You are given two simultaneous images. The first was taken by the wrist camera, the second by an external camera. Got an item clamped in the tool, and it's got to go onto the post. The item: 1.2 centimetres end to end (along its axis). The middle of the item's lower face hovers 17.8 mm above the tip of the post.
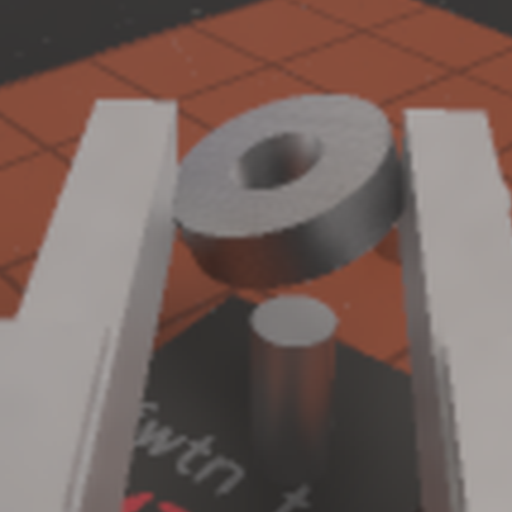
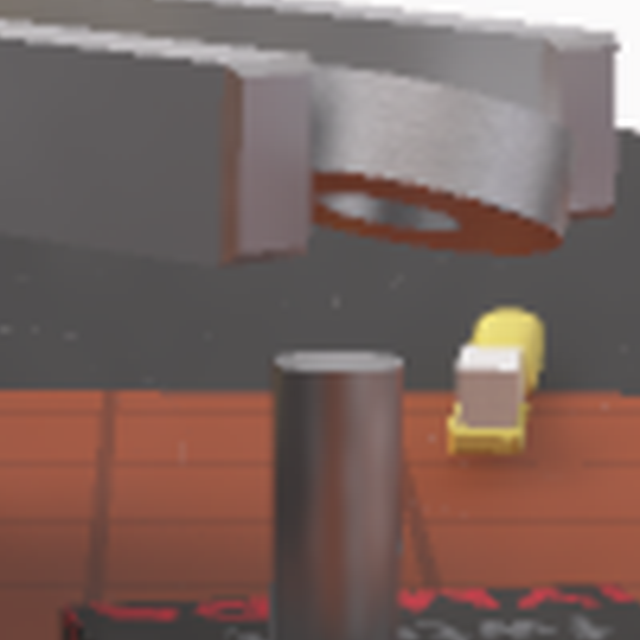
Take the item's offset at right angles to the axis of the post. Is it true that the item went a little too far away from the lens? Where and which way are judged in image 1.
Yes
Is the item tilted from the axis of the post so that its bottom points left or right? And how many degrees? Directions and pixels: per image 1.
Right, 19°
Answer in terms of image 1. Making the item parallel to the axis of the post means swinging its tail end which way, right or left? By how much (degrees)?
Right, 19°
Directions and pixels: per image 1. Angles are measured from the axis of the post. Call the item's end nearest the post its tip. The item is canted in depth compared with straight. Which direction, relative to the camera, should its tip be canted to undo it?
Toward the camera
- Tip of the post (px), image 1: [294, 320]
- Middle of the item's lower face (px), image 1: [298, 213]
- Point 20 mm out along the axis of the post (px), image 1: [296, 225]
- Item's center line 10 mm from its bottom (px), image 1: [279, 167]
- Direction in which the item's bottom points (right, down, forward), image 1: [0.29, 0.81, 0.51]
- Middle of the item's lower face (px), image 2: [388, 212]
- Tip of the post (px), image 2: [339, 361]
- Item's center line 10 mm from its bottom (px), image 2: [405, 126]
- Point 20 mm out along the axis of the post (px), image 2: [341, 186]
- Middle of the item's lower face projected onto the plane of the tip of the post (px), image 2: [386, 369]
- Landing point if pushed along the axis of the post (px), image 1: [296, 295]
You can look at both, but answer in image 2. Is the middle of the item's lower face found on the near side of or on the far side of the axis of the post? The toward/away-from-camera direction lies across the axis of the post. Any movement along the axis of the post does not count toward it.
Near side
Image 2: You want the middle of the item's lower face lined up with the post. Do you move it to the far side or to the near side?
Far side
